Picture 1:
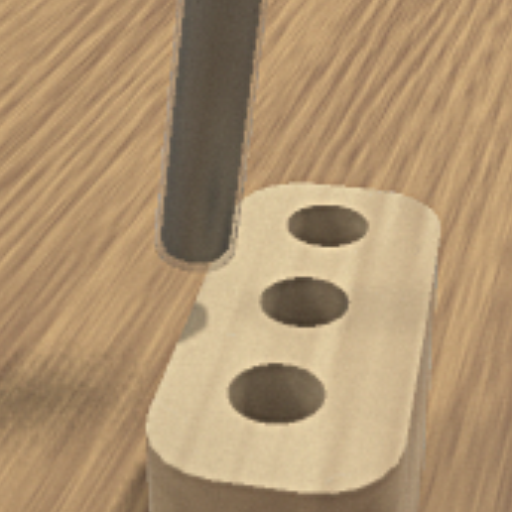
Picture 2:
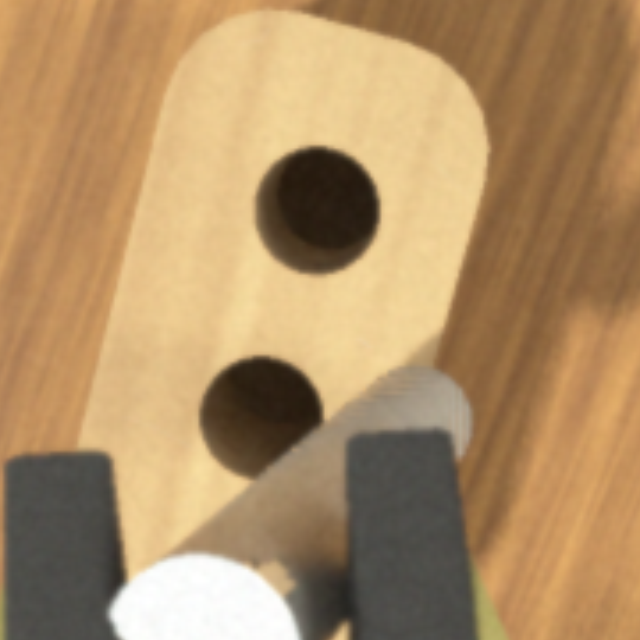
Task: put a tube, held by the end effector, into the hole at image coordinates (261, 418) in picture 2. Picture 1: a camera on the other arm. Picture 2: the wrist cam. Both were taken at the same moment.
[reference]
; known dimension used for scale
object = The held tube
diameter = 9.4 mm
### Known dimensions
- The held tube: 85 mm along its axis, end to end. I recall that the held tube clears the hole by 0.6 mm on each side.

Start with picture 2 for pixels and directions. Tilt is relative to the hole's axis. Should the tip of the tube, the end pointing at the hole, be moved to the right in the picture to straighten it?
No
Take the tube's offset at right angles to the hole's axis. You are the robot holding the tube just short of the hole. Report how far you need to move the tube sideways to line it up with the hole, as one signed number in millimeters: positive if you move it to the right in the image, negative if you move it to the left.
-12.8 mm
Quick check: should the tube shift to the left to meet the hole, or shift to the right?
It should shift to the left.
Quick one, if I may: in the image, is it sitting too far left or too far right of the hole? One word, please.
right
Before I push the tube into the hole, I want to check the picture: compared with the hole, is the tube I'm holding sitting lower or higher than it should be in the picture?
higher
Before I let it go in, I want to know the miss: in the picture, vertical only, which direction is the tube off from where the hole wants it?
Up
